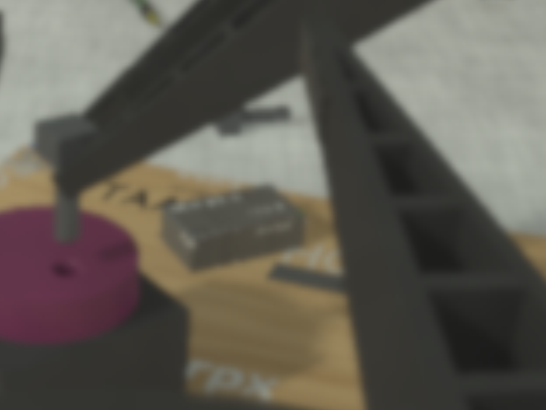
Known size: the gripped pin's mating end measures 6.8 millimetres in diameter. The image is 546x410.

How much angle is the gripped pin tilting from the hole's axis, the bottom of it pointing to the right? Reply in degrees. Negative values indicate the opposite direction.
0
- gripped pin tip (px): (66, 239)
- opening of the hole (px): (66, 268)
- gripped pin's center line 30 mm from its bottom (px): (67, 136)
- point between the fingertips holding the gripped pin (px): (59, 171)
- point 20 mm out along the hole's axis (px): (66, 202)
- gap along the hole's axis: 9 mm
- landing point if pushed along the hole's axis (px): (66, 268)
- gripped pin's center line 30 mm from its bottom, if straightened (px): (67, 136)
